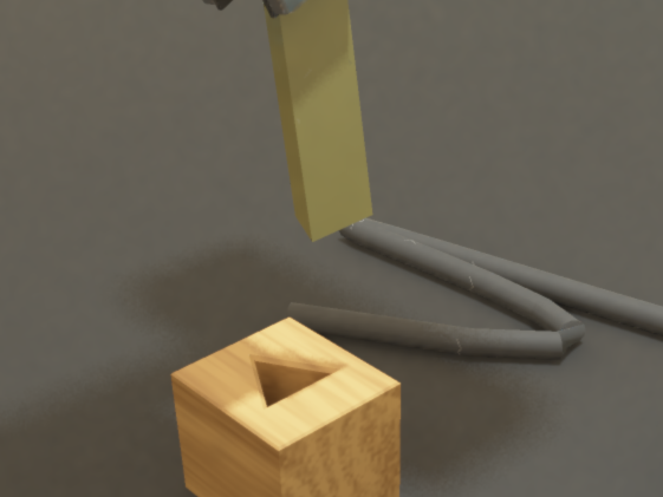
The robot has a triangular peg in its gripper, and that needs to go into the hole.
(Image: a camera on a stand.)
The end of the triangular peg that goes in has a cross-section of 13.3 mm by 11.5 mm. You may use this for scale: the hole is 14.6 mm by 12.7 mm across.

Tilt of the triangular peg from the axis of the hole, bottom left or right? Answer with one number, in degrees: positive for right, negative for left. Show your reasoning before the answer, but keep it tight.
Bottom at (326, 224)
30 mm back along its center line: (300, 31)
If it were straight, that would be at (320, 37)
The difference has a component of 19.4 px left
At about 6.86 px/mm, that's 19.4 / 6.86 = 2.8 mm
Its top leans asin(2.8 / 30) = 5° that way, so its bottom points right
So: 5
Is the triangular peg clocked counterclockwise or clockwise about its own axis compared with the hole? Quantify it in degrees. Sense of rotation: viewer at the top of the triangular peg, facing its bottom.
2 degrees counterclockwise
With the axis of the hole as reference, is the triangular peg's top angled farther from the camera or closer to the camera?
farther
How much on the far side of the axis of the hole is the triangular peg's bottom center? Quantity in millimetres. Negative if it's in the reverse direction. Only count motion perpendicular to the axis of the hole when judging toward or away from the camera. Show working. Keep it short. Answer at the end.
Bottom at (326, 224), hole at (284, 377)
Gap along the axis ≈ 27.7 mm
Pushed straight in, it lands at (331, 367)
Its miss has a component of 7.2 px farther from the camera
Scale that way ≈ 3.27 px/mm
Offset = 7.2 / 3.27 = 2.2 mm
So: 2.2
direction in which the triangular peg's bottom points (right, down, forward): [0.12, 0.87, 0.49]
